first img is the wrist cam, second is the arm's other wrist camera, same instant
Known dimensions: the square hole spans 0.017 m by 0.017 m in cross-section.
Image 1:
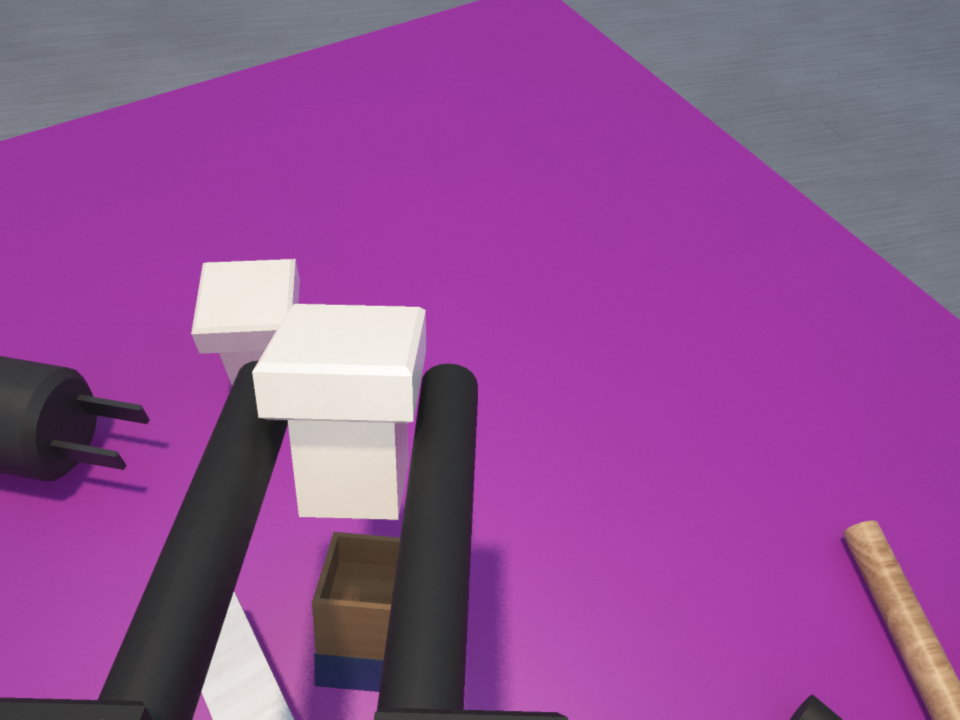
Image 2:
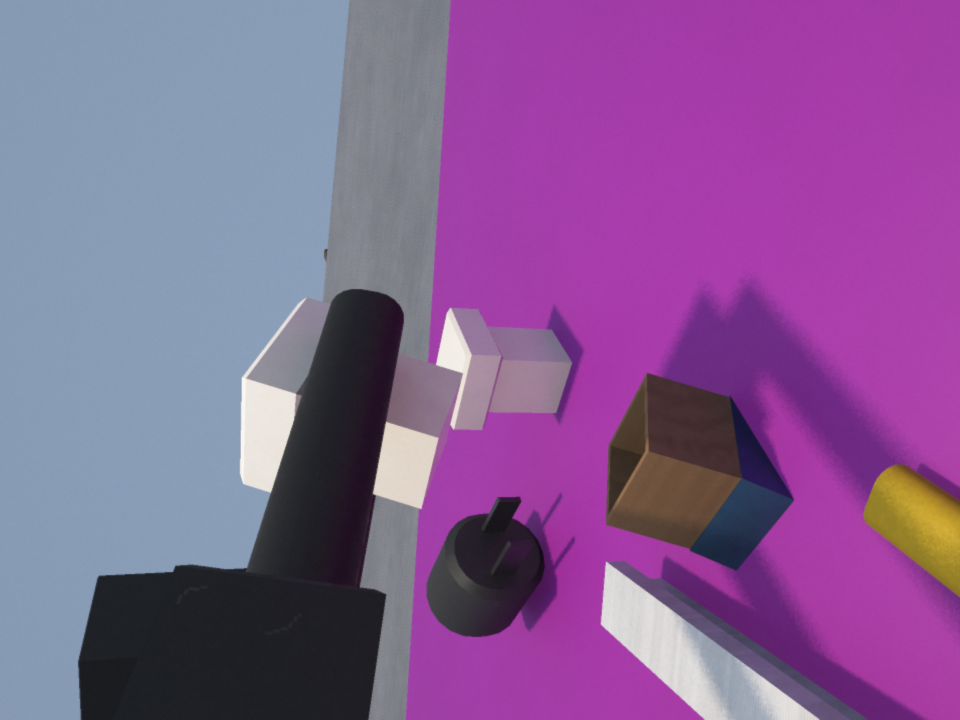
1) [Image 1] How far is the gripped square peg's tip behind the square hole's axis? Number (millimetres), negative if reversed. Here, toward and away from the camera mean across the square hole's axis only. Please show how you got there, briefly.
Image 1: leading end at x=356, y=487, square hole at x=370, y=569
Image 2: leading end at x=442, y=440, square hole at x=626, y=448
Let g be the gap along the axis, d the offset away from image 1's camera, and s the offset to the right in image 1
s ≈ -2.1 mm
In image 1 it looks 13.9 mm out along the axis: 0.68 g + 0.73 d + 0.01 s = 13.9
In image 2 it looks 28.7 mm out along the axis: 0.97 g + 0.21 d - 0.13 s = 28.7
Solving: g = 31.5 mm, d = -10.3 mm
Final answer: -10.3
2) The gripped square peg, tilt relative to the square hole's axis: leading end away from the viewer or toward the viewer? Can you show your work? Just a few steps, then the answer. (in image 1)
Leading end at x=356, y=487
20 mm back along its center line: x=349, y=388
If it were straight, that would be at x=354, y=392
The difference has a component of 5.4 px away from the viewer
At about 3.51 px/mm, that's 5.4 / 3.51 = 1.5 mm
Its rear end leans asin(1.5 / 20) = 4° that way, so its leading end points toward the viewer
Final answer: Toward
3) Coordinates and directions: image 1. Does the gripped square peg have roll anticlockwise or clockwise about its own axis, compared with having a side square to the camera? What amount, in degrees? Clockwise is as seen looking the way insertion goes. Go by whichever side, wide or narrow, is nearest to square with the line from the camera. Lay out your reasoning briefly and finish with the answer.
Across its leading end, its midline runs from x=309, y=486 to x=403, y=488
Square to the camera, that would run from x=308, y=492 to x=403, y=483
So it's rolled about 12° clockwise
Final answer: Clockwise, 12°
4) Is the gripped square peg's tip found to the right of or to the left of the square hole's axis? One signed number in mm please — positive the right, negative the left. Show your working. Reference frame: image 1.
Leading end at x=356, y=487, square hole at x=370, y=569
Gap along the axis ≈ 31.6 mm
Pushed straight in, it lands at x=360, y=610
Its miss has a component of 10.8 px to the left
Scale that way ≈ 5.03 px/mm
Offset = 10.8 / 5.03 = 2.1 mm
Final answer: -2.1
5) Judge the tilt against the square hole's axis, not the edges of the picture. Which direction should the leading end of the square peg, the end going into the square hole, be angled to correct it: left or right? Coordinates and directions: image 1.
left
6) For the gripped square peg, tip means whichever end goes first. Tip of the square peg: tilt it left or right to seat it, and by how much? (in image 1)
Left by 2°
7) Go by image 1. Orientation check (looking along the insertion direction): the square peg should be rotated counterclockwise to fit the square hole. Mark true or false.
False
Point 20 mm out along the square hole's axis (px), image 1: x=368, y=496
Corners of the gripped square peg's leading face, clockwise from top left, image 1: x=319, y=458, x=408, y=461, x=398, y=519, x=299, y=516
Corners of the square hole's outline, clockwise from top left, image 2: x=644, y=382, x=645, y=450, x=608, y=514, x=610, y=445
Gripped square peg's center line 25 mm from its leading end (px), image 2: x=298, y=396
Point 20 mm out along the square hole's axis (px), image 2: x=517, y=416
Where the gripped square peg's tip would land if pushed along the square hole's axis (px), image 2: x=626, y=493
